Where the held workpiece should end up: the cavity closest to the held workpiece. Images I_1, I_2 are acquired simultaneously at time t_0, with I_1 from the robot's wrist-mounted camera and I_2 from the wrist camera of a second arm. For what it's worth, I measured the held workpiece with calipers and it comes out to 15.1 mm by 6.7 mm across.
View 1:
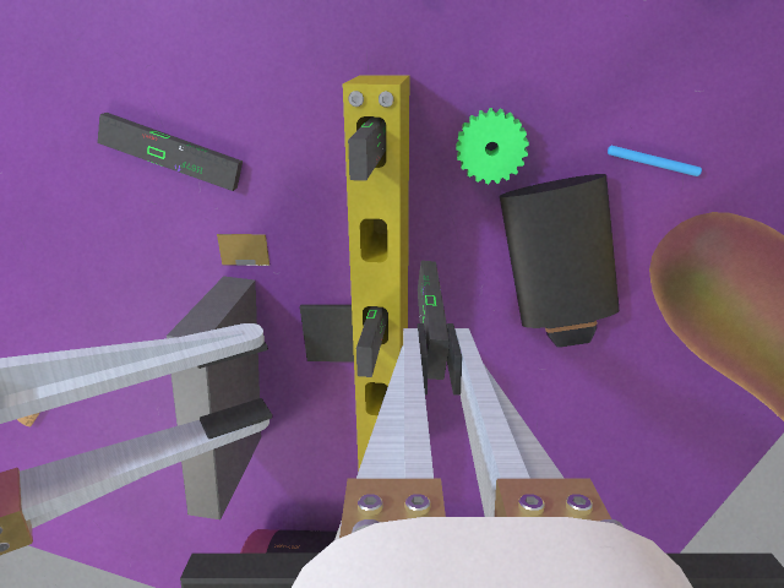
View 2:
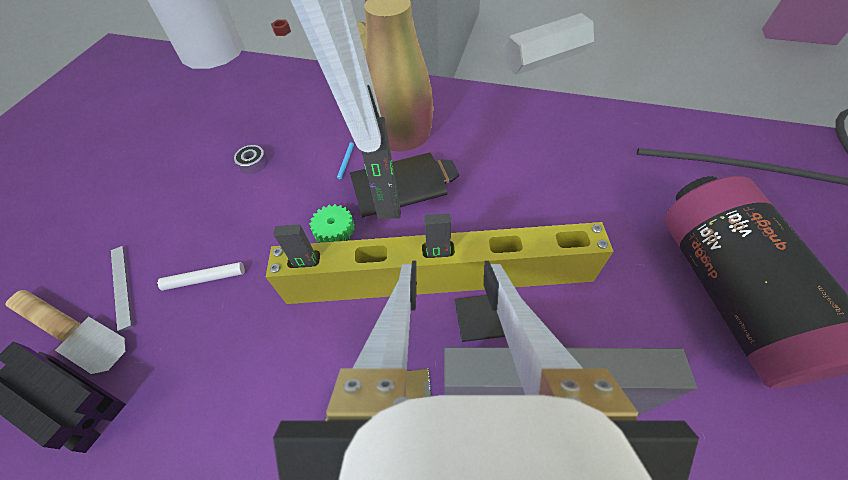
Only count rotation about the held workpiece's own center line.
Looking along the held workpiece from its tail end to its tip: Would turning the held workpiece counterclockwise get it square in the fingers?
Yes
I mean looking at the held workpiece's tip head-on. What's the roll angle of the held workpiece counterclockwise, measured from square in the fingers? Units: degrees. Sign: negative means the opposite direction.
6
